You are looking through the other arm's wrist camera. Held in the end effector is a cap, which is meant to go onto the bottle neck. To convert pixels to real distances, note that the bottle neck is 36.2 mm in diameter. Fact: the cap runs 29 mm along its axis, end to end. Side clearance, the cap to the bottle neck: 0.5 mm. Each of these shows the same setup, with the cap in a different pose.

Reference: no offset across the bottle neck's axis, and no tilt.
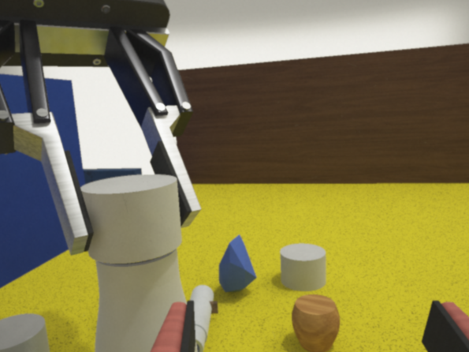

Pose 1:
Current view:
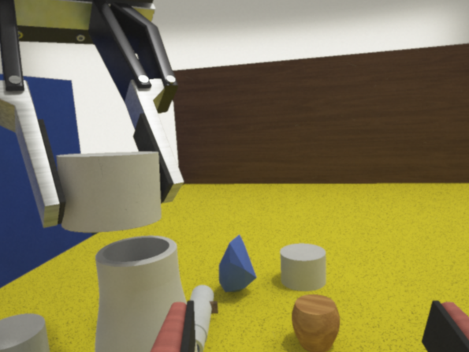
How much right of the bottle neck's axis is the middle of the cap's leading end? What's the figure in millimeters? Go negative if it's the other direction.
-9
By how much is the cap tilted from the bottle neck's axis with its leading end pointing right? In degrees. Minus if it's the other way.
-3
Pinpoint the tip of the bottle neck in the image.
(136, 248)
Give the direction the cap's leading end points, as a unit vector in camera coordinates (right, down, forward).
[0.03, 0.99, 0.10]

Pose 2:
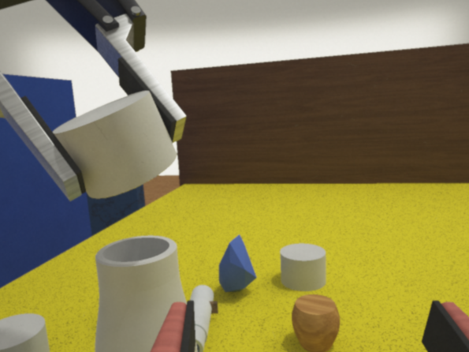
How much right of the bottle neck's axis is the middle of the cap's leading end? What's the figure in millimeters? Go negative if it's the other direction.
2
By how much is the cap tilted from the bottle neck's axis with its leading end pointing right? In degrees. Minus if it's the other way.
20
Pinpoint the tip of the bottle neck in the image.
(136, 248)
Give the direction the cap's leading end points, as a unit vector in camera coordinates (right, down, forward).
[0.34, 0.86, 0.38]

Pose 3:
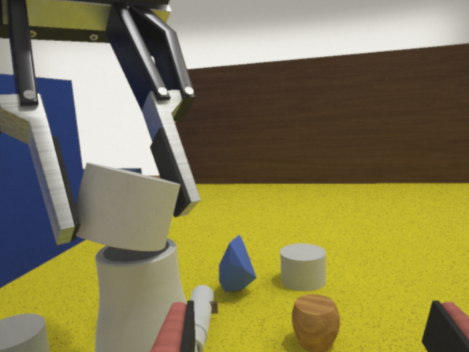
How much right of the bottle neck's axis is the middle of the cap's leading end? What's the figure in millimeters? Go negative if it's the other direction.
-7
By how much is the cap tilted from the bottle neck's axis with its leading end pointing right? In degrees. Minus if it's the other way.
-20
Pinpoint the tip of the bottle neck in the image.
(136, 248)
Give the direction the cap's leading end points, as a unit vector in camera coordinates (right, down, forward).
[-0.24, 0.97, -0.02]
